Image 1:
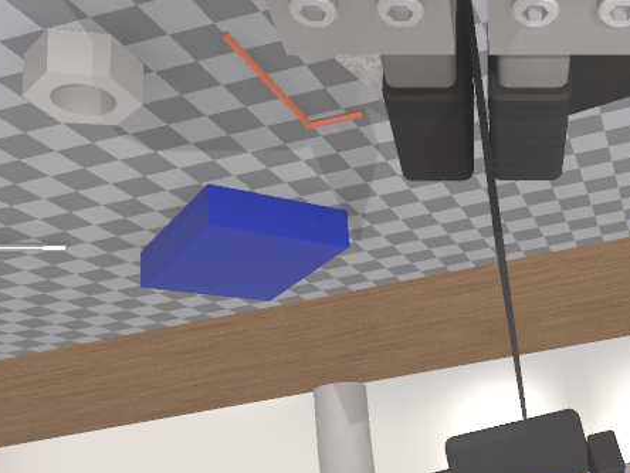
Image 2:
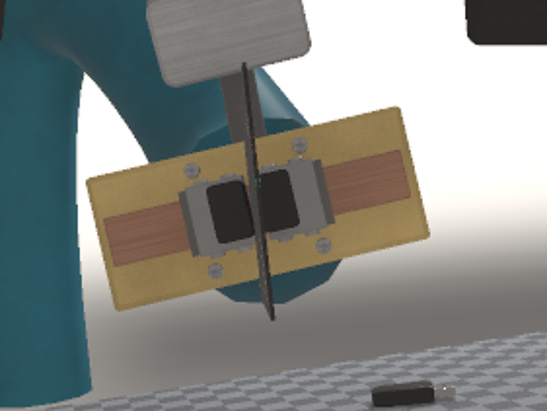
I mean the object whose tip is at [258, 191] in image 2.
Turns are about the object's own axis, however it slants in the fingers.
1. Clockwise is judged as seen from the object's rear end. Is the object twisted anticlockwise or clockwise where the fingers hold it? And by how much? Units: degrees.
7° anticlockwise

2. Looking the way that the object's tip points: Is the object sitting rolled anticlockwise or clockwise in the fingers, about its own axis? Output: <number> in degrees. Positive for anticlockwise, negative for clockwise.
7

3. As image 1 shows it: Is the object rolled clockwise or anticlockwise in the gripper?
anticlockwise

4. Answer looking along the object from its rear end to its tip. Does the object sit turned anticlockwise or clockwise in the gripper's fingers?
anticlockwise
